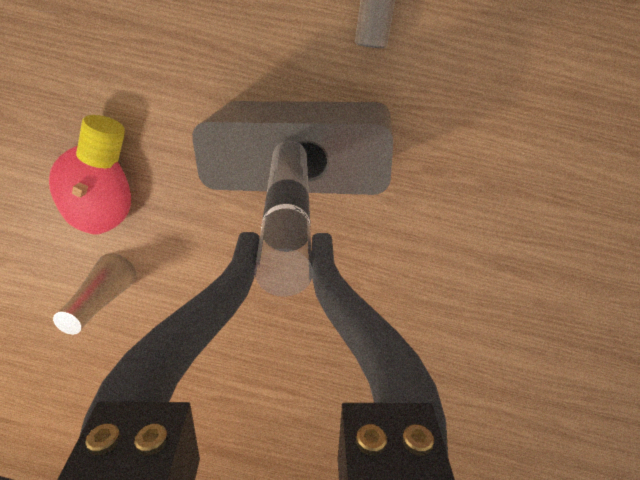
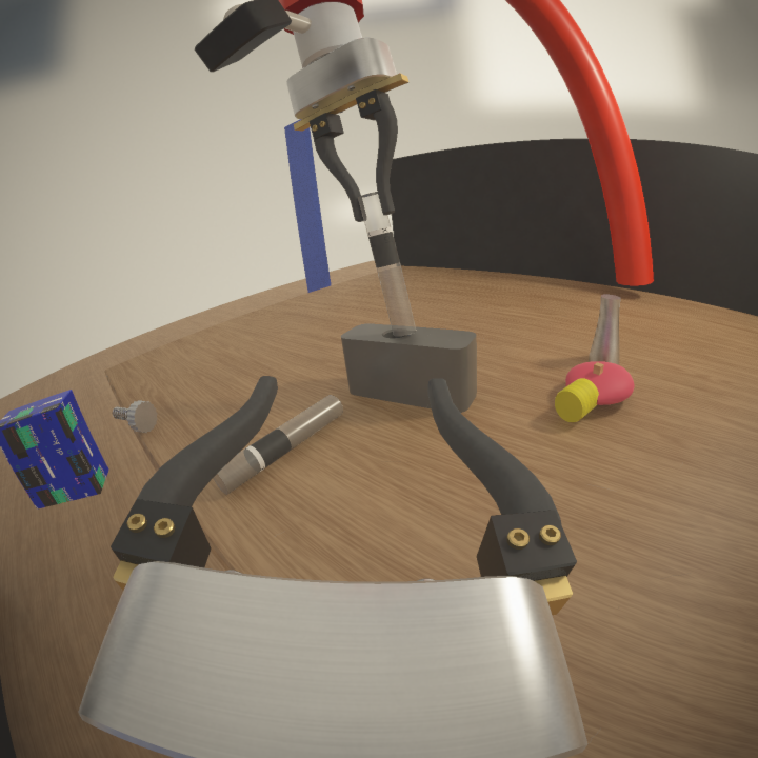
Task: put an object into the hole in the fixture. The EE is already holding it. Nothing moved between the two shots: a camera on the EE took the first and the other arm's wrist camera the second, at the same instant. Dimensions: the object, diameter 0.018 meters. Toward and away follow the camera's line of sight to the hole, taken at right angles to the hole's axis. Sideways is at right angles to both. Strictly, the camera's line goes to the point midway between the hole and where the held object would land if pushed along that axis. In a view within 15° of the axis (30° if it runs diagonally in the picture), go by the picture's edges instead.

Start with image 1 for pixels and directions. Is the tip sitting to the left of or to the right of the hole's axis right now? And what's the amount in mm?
Left, 10 mm
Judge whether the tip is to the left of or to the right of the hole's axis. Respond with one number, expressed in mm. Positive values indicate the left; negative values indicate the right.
+10
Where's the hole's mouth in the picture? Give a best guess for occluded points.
[308, 161]
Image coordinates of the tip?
[289, 156]
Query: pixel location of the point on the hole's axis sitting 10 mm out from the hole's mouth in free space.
[305, 168]
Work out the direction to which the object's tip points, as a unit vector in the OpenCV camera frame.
[-0.04, -0.49, 0.87]
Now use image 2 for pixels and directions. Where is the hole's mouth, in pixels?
[396, 333]
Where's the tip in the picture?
[405, 333]
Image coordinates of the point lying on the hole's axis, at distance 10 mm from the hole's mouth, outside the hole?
[394, 321]
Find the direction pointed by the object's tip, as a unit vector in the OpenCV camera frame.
[0.25, 0.91, 0.34]
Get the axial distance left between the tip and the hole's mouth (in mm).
1 mm
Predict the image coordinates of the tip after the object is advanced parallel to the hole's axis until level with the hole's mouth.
[405, 335]
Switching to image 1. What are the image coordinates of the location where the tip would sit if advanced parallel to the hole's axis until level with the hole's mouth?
[290, 155]
